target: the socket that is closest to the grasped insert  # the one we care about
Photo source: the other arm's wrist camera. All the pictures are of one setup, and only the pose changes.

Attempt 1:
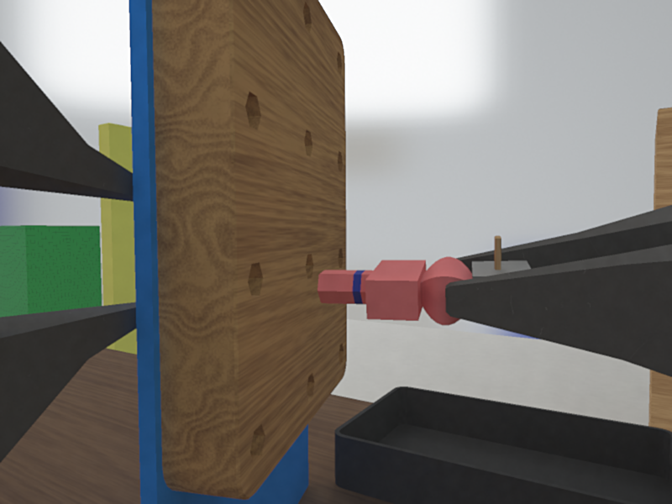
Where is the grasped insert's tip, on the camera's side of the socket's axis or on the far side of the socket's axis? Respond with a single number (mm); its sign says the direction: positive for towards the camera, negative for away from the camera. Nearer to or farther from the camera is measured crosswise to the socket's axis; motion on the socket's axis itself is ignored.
-1.4
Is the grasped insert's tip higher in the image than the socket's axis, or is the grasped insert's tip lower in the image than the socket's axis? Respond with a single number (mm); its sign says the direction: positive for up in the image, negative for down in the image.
-1.4
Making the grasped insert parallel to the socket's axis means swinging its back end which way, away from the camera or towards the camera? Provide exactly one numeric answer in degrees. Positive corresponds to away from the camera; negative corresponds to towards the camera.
+1
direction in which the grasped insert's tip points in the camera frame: [-0.97, 0.00, 0.26]

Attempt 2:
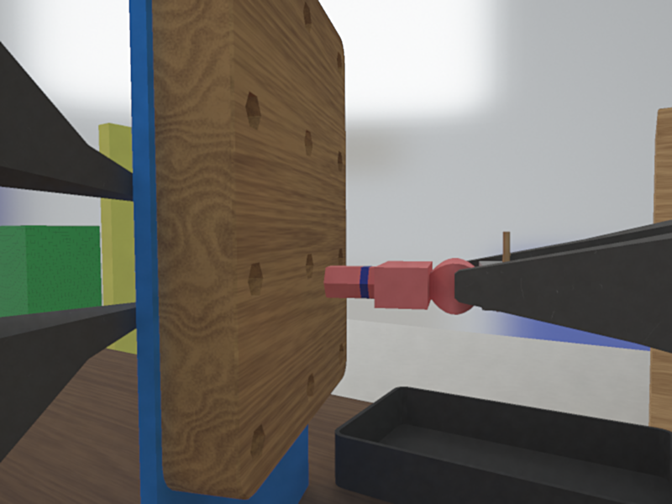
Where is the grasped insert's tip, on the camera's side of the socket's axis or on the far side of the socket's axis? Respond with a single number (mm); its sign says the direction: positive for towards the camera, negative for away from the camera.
0.0
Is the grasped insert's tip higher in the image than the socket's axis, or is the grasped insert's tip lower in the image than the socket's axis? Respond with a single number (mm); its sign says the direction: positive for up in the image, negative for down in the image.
0.0
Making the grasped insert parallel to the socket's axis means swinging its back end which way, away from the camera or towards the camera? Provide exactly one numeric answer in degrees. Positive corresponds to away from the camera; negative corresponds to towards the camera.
0
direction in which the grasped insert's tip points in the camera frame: [-0.97, 0.00, 0.24]

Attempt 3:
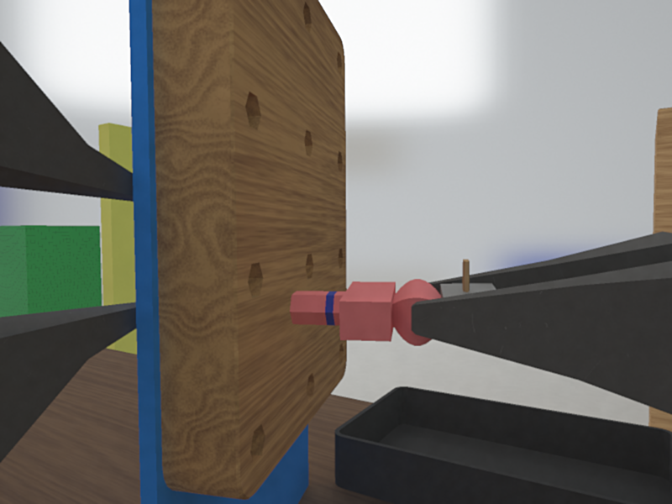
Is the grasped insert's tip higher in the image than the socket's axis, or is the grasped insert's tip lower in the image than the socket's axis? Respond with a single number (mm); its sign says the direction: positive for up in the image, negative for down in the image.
-7.1
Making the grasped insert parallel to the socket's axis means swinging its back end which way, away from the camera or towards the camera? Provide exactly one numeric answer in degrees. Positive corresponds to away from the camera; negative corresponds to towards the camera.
-4
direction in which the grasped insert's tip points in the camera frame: [-0.99, 0.00, 0.17]

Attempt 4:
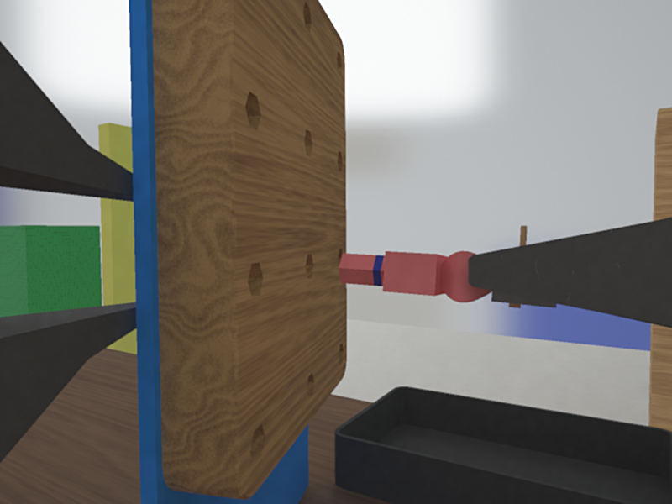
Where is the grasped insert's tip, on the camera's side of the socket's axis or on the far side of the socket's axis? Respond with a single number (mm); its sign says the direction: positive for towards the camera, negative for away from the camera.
-3.5
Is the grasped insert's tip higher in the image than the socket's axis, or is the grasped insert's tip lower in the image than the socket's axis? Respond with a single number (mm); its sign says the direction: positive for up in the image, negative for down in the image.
+3.6
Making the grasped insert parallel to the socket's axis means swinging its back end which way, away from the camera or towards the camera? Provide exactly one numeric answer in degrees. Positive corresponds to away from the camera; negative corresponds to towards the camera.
+7
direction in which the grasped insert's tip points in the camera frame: [-0.93, -0.05, 0.36]

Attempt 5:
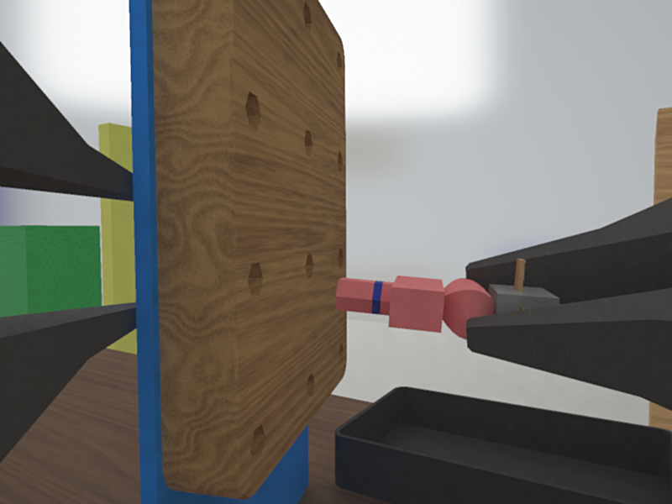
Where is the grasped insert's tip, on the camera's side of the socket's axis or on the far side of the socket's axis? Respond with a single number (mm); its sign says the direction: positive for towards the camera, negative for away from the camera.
-0.5
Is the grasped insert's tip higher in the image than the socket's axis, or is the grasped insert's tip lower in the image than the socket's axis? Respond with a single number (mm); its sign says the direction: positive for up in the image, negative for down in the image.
-3.1
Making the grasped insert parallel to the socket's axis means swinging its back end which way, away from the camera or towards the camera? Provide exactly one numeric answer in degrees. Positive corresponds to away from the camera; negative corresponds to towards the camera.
-4
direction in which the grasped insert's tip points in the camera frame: [-0.98, -0.08, 0.18]

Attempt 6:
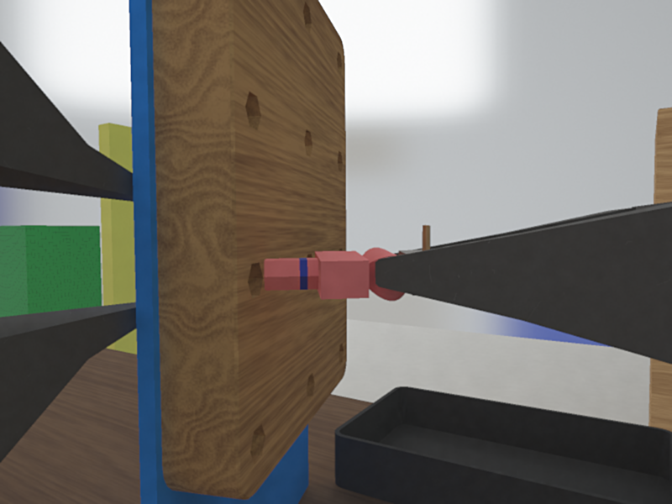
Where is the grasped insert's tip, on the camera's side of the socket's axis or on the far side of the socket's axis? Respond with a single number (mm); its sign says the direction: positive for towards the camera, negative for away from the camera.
+1.1
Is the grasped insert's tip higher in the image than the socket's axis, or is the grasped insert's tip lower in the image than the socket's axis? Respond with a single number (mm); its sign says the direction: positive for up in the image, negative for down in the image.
+1.6
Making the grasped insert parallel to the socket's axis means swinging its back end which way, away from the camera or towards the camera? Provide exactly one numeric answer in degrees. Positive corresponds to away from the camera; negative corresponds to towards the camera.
-20
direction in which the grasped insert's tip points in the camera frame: [-0.99, 0.01, -0.10]

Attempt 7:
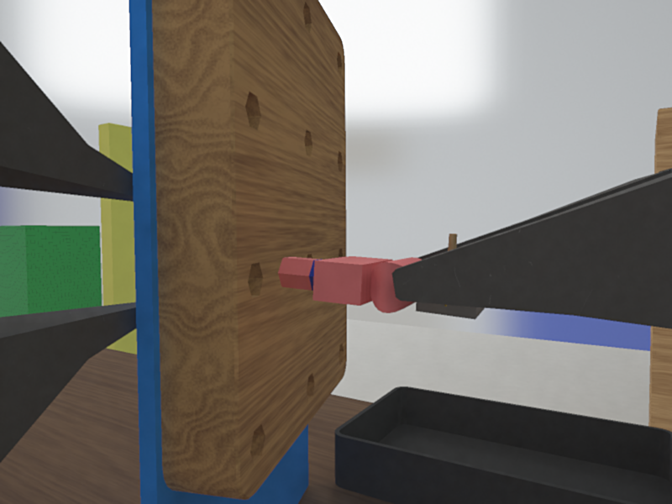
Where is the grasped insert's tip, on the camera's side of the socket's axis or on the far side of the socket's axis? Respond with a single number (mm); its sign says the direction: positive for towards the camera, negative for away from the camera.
-2.2
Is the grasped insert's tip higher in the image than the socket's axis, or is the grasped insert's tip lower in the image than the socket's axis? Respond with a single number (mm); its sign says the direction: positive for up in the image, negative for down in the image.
+2.4
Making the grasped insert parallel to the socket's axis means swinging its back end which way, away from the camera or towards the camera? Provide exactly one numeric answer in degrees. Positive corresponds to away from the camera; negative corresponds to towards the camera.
+9
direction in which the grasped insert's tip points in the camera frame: [-0.92, -0.07, 0.40]
